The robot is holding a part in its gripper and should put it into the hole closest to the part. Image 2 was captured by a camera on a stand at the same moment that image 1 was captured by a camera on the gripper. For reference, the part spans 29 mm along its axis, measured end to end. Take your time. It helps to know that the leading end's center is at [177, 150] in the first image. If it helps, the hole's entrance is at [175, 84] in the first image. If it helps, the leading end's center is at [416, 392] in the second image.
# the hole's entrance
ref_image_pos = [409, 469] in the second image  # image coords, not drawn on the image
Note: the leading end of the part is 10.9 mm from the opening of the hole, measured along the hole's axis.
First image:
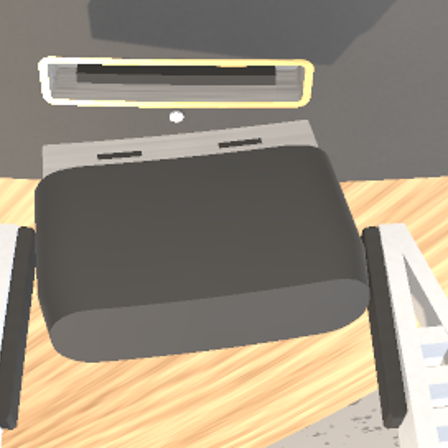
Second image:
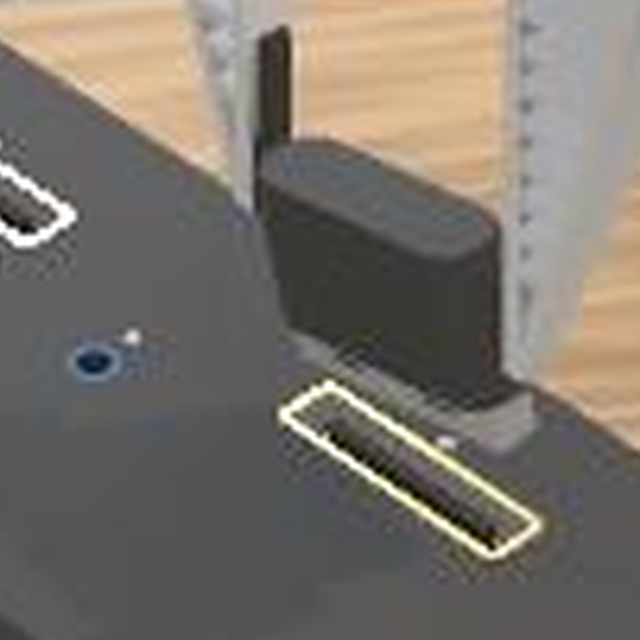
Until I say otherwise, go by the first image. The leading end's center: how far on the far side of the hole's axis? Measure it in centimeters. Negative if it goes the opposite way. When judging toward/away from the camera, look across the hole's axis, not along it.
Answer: 0.17
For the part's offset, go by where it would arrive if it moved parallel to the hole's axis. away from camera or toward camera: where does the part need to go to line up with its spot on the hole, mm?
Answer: toward camera, 1.7 mm
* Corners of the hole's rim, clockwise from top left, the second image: [286, 415], [329, 388], [534, 524], [492, 553]
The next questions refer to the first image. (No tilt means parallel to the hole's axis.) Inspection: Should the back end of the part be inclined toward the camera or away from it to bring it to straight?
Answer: The back end should be inclined 4° away from the camera.
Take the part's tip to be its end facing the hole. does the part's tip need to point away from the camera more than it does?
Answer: no
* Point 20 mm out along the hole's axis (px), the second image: [407, 341]
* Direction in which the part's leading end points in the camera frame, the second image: [0.14, 0.72, 0.68]
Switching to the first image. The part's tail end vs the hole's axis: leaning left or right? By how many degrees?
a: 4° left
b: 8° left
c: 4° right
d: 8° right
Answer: d
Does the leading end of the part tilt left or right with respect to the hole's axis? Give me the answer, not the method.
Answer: Left
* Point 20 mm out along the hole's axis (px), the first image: [173, 194]
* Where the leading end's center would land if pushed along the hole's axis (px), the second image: [417, 461]
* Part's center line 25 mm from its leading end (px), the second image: [381, 220]
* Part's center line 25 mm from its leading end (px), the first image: [208, 300]
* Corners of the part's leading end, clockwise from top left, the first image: [41, 143], [308, 117], [305, 151], [47, 177]
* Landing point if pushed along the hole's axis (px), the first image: [178, 92]
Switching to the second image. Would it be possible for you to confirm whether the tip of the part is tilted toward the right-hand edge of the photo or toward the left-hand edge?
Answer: It is tilted toward the right-hand edge.
